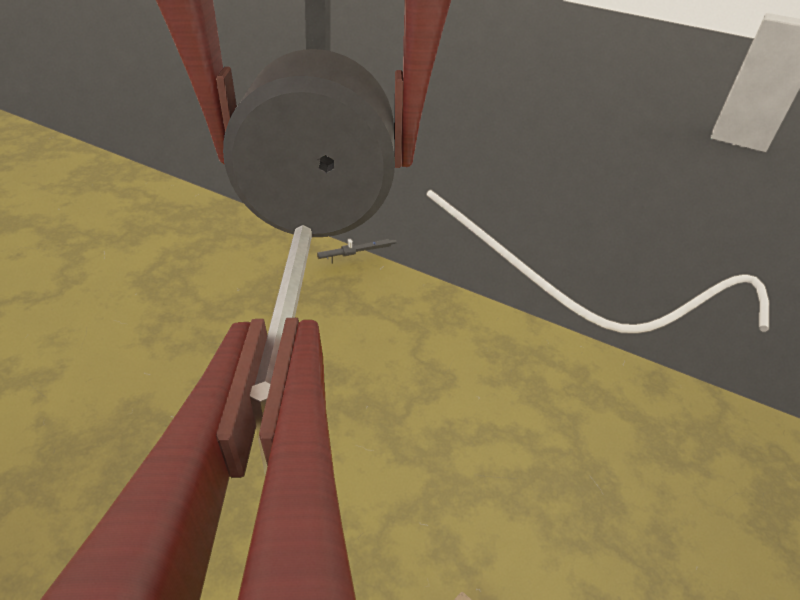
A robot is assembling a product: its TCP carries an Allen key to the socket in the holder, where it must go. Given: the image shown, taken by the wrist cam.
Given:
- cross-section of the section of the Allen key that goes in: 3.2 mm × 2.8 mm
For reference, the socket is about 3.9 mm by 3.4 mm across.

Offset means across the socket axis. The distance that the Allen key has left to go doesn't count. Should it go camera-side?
Yes.
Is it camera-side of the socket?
No.
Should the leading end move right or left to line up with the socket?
Right
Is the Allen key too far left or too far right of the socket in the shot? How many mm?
Left, 1.3 mm
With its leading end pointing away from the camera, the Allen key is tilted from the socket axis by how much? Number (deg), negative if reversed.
0
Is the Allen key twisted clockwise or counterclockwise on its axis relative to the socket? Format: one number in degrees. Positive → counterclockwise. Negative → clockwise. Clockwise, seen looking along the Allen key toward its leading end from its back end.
0
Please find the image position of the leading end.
(303, 232)
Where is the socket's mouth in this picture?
(326, 164)
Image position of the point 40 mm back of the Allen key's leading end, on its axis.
(265, 393)
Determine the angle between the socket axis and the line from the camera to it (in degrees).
24 degrees
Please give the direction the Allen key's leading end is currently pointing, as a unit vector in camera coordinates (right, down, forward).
[-0.02, -0.60, 0.80]
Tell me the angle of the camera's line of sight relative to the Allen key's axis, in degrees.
31 degrees
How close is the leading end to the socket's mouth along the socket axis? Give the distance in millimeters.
25.8 mm
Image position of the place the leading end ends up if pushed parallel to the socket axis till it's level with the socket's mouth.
(317, 172)
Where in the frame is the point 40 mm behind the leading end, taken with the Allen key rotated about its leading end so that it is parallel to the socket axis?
(265, 393)
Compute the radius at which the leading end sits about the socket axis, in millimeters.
2.8 mm
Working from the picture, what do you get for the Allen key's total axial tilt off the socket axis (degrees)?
0 degrees
